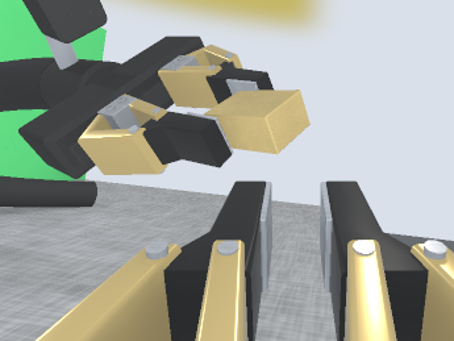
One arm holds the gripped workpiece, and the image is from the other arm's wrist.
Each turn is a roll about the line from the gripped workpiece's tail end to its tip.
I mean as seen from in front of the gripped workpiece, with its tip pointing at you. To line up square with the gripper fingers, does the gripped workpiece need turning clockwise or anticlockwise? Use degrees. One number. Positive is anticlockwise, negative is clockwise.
+8
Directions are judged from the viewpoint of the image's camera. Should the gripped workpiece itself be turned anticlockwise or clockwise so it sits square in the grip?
anticlockwise
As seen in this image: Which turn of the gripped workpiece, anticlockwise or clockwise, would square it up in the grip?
anticlockwise
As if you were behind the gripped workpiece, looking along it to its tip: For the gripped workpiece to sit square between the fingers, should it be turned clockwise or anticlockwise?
clockwise
